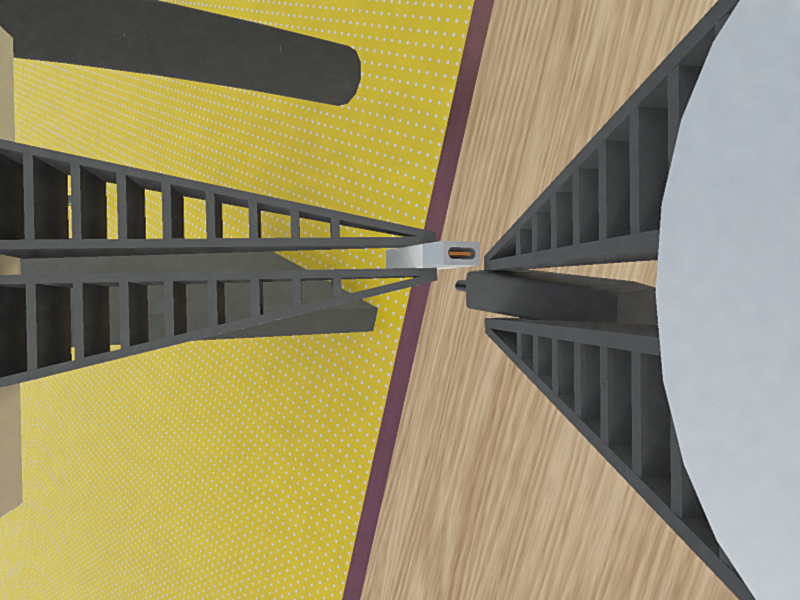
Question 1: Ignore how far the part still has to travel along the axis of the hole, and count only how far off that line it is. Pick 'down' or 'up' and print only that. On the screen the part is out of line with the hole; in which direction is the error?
down
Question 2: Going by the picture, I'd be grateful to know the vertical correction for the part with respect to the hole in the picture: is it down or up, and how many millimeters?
Up, 7.4 mm
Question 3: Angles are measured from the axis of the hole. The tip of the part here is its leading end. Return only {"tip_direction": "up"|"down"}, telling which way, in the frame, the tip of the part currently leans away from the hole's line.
{"tip_direction": "up"}
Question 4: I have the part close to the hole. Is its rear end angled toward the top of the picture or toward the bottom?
Bottom
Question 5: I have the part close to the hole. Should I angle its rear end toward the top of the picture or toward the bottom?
Top
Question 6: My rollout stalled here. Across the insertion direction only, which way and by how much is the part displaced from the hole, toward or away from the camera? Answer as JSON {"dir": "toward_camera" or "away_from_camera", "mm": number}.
{"dir": "toward_camera", "mm": 5.2}
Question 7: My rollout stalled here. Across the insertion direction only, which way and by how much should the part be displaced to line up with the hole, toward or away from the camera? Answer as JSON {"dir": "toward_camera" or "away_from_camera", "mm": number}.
{"dir": "away_from_camera", "mm": 5.2}
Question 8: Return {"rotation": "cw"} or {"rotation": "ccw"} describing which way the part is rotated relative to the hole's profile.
{"rotation": "ccw"}
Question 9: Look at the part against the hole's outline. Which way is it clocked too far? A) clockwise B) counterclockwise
B
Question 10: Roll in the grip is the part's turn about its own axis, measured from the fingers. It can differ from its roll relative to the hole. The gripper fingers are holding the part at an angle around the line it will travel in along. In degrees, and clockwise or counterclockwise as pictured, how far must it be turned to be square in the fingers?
4 degrees, clockwise
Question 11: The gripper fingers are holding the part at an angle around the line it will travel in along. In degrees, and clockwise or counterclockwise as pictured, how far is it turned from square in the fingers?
4 degrees, counterclockwise
